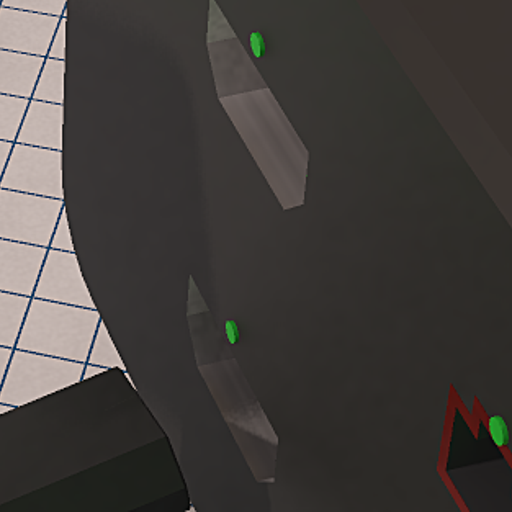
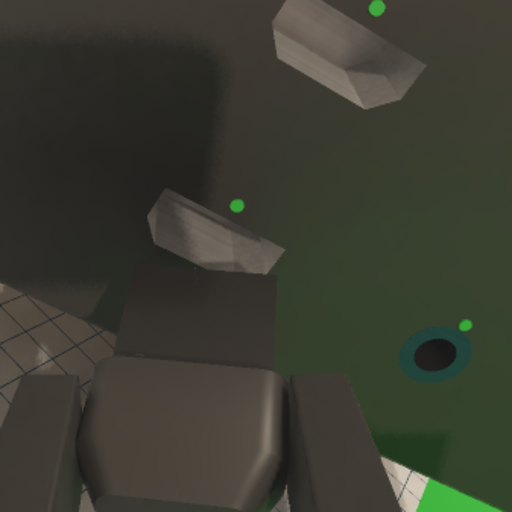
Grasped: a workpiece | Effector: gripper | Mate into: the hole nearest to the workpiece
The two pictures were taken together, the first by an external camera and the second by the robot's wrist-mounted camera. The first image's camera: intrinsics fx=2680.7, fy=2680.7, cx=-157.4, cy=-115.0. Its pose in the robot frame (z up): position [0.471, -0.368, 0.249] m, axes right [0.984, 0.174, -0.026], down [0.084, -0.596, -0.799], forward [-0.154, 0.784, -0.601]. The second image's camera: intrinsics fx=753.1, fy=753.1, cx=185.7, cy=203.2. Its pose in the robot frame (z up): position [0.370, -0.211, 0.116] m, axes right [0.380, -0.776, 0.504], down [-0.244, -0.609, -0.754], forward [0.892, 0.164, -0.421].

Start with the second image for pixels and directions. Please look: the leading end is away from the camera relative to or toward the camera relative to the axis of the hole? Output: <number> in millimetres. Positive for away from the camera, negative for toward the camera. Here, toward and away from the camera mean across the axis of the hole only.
3.5
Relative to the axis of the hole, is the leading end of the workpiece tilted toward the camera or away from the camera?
toward
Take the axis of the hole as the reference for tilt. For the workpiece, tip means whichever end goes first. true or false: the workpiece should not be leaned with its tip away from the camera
false
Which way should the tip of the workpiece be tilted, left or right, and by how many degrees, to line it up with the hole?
Left, 7 degrees
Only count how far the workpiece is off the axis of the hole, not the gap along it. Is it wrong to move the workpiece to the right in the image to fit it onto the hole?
No
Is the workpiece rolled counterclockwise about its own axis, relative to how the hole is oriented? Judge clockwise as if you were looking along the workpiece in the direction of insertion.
yes
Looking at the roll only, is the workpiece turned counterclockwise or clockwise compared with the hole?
counterclockwise
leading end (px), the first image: (158,440)
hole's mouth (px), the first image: (229,388)
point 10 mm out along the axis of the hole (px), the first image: (125,412)
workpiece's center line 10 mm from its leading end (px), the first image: (56,482)
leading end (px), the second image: (205,288)
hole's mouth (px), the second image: (210,241)
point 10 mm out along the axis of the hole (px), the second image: (212,279)
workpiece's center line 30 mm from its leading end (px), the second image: (178,480)
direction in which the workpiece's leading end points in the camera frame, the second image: [0.12, -0.65, 0.75]
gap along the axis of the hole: 7.1 mm
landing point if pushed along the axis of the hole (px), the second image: (204,261)
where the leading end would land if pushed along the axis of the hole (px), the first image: (231,422)
